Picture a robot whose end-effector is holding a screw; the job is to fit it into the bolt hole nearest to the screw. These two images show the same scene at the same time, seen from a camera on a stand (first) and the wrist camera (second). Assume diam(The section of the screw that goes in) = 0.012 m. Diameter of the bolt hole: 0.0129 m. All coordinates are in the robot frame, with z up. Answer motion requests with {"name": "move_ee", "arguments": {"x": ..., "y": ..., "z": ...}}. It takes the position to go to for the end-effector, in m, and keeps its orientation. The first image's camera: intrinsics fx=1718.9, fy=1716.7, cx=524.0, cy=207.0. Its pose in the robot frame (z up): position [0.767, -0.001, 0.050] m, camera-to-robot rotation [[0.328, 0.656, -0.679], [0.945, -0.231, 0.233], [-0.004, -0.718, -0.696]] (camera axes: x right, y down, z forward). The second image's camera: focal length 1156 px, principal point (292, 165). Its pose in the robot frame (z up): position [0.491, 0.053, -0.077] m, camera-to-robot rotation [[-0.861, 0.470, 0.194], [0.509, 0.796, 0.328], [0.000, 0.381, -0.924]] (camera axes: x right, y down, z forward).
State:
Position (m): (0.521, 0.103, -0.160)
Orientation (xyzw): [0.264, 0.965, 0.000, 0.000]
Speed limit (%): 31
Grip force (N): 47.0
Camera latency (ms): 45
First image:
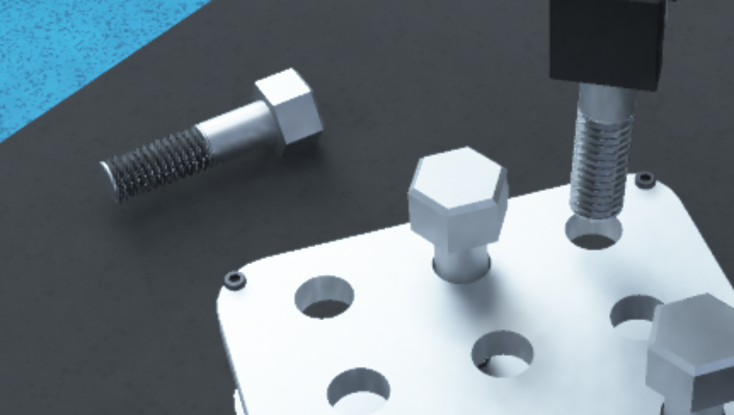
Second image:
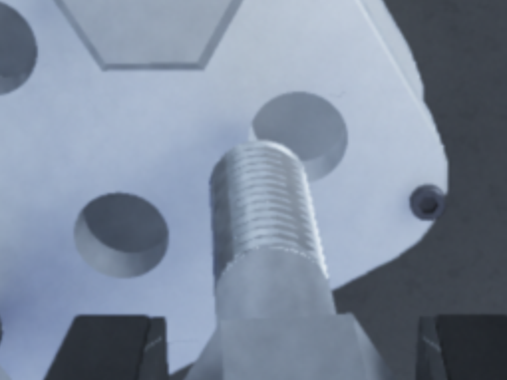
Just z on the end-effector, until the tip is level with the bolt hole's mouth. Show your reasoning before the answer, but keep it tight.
Now at (0.521, 0.103, -0.160)
Move by (0.000, 0.000, -0.012)
x: 0.521 + 0.000 = 0.521
y: 0.103 + 0.000 = 0.103
z: -0.160 - 0.012 = -0.172
Answer: {"name": "move_ee", "arguments": {"x": 0.521, "y": 0.103, "z": -0.172}}
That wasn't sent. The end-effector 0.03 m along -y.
{"name": "move_ee", "arguments": {"x": 0.521, "y": 0.073, "z": -0.160}}
